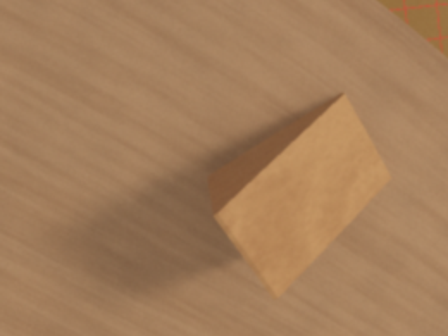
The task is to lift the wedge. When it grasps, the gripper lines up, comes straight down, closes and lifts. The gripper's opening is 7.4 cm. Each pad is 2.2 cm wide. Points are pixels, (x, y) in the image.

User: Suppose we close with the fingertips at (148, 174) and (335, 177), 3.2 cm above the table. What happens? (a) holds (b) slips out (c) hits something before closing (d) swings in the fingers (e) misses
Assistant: b
